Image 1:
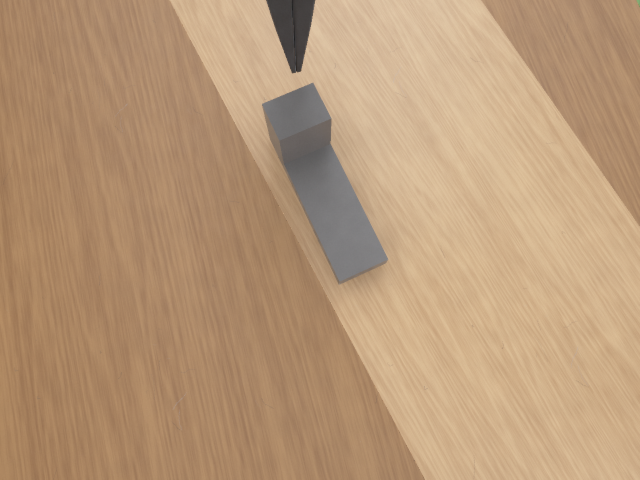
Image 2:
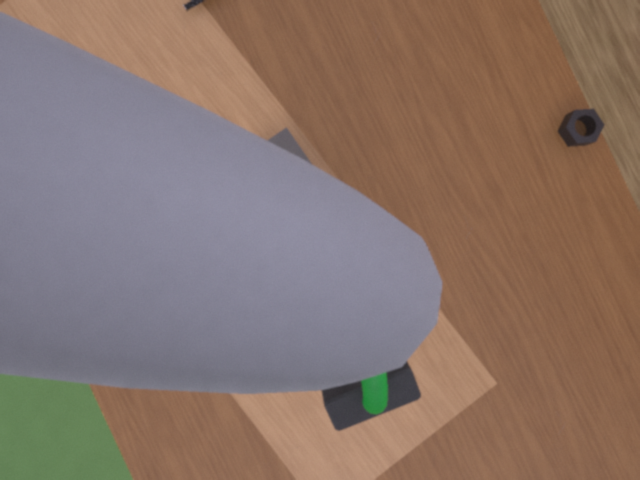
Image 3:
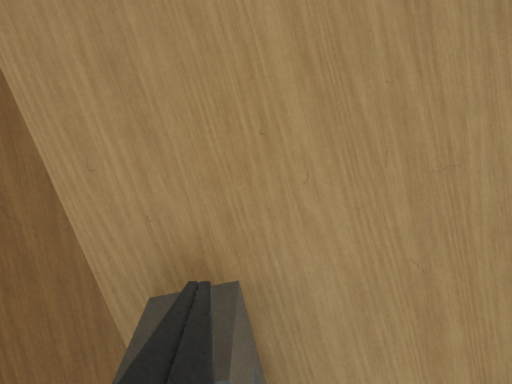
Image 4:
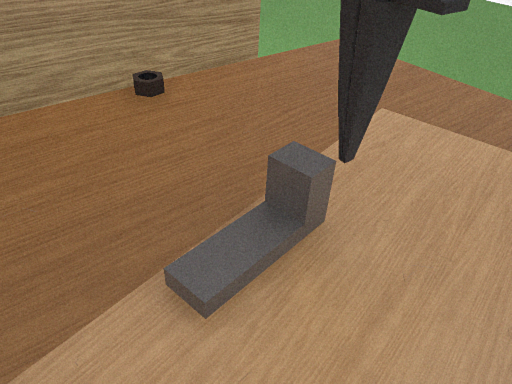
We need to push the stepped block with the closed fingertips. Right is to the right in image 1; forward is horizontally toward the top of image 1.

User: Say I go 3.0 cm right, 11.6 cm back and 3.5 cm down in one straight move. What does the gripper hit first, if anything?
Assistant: The stepped block
